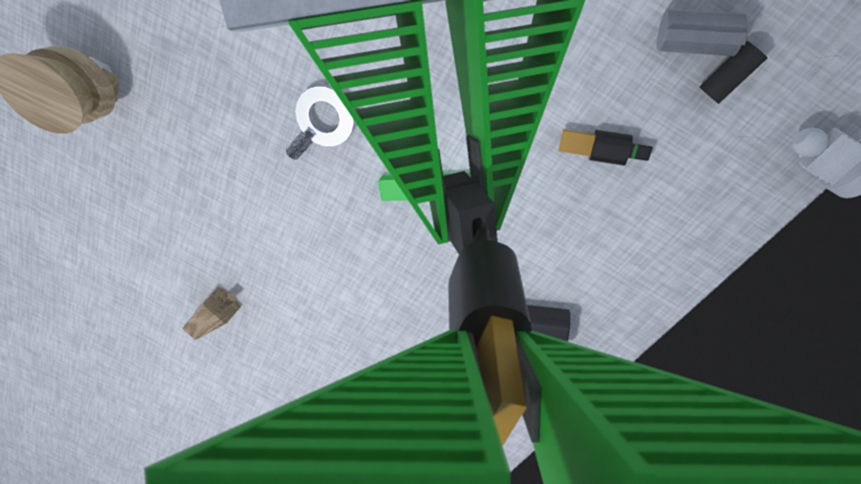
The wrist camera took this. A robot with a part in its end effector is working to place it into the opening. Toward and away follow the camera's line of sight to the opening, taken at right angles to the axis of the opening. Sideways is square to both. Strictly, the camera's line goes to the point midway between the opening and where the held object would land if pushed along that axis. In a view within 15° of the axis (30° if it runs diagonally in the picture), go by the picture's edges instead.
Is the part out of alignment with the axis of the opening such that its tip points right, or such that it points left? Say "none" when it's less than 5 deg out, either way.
Right
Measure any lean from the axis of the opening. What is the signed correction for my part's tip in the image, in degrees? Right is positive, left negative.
-16°
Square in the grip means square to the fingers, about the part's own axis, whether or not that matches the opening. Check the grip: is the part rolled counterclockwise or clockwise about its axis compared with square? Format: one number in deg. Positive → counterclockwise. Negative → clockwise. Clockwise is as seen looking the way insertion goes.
-16
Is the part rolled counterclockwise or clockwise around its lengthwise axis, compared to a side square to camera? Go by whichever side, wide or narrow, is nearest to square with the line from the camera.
Clockwise
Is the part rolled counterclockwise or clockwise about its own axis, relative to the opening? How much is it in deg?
23 deg clockwise
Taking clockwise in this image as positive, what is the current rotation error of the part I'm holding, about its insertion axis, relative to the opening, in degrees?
+23°
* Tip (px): x=478, y=241
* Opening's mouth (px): x=479, y=234
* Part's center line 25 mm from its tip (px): x=486, y=314
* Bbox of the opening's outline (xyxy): [472, 218, 486, 250]
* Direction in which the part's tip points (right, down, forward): [0.01, -0.57, 0.82]
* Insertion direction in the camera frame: [-0.25, -0.45, 0.86]
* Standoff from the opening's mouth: 2.9 mm
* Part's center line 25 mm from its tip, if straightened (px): x=521, y=300
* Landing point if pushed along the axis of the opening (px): x=474, y=236
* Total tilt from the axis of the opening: 17 deg
